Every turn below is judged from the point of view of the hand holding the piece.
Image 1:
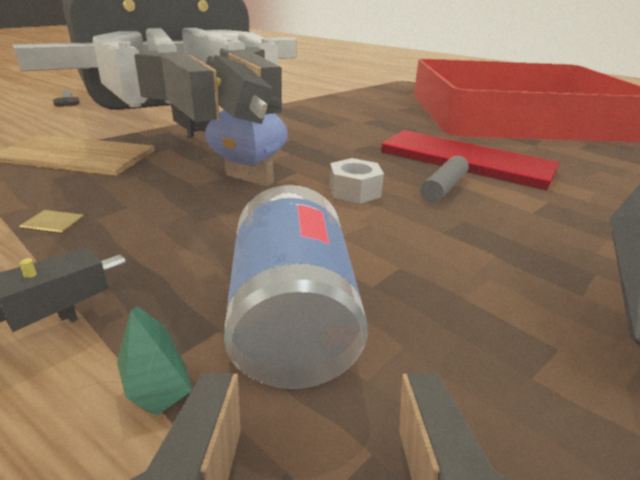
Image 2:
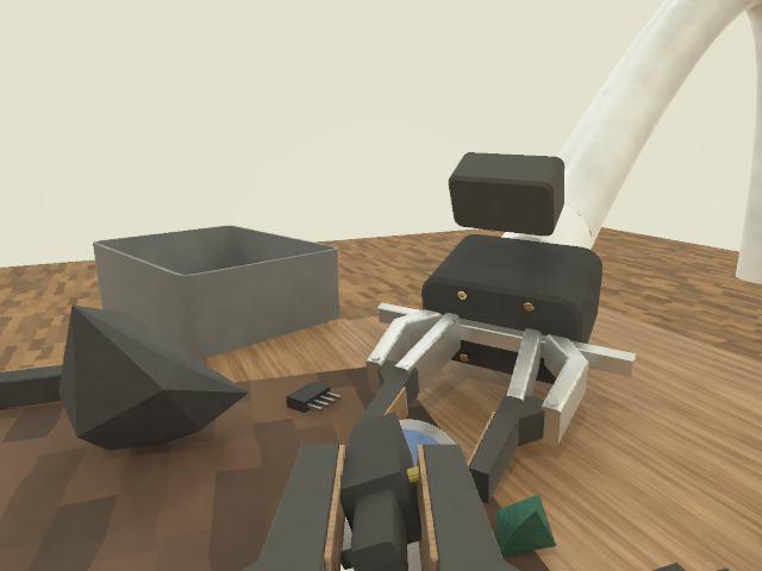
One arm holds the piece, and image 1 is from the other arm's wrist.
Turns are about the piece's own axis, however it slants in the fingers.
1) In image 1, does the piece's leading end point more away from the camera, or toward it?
Toward
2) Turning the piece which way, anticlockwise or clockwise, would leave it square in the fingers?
Clockwise
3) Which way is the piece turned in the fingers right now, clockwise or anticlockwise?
Anticlockwise
